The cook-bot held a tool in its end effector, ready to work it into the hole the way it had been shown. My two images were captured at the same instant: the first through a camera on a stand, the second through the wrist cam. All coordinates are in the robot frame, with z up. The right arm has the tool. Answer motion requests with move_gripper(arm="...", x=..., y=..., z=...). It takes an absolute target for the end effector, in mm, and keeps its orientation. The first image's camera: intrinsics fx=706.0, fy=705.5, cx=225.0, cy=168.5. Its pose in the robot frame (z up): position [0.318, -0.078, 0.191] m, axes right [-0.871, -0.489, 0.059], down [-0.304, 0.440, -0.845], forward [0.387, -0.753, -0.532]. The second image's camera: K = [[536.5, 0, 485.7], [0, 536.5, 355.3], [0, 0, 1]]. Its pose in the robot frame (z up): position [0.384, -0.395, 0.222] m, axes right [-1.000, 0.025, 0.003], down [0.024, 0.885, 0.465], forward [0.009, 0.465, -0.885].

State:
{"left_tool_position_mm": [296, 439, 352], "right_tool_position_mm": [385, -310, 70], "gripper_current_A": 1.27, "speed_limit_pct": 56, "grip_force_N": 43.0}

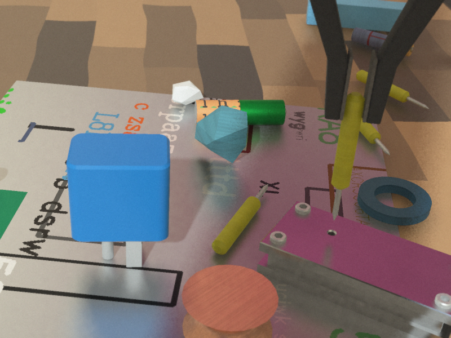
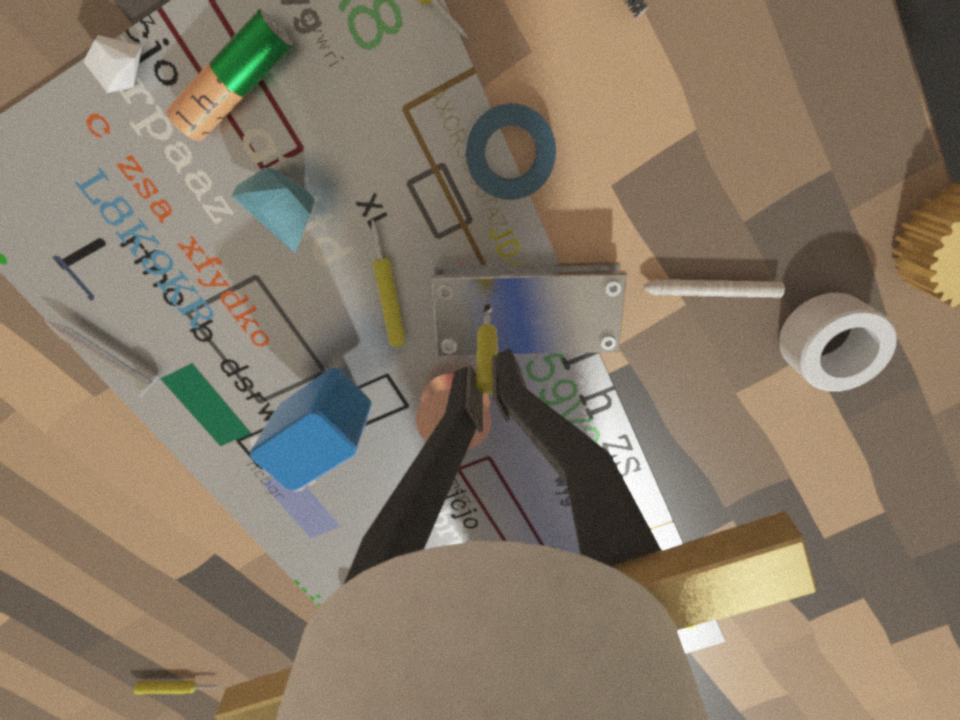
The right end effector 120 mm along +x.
move_gripper(arm="right", x=505, y=-310, z=70)
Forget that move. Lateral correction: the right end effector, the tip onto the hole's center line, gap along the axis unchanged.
move_gripper(arm="right", x=385, y=-310, z=70)
